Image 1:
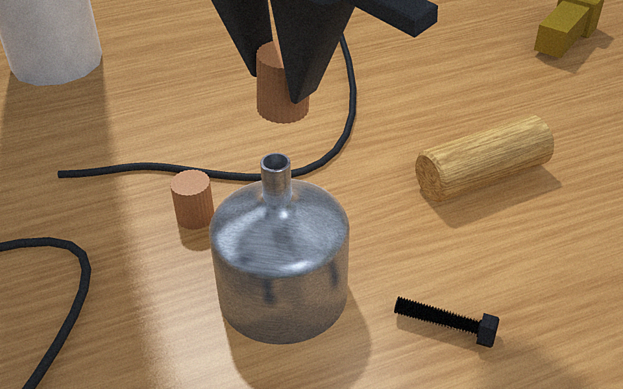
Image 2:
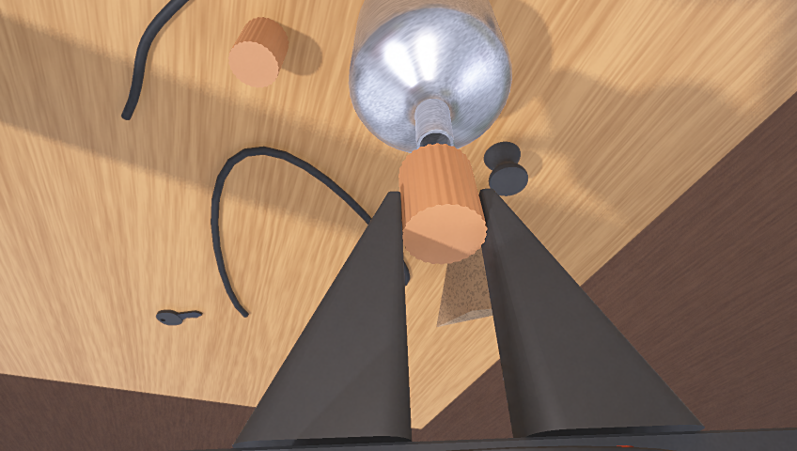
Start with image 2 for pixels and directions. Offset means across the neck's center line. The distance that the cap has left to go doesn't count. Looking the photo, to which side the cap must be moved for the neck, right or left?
Right
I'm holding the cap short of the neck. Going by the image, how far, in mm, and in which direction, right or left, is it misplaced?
0.8 mm, left
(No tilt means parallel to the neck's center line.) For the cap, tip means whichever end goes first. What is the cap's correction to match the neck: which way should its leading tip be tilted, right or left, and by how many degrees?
Right, 2 degrees
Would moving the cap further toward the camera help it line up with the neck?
No
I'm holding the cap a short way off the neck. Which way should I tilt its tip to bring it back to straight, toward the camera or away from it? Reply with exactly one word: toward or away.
toward
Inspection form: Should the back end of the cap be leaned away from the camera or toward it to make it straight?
The back end should be leaned 2° away from the camera.
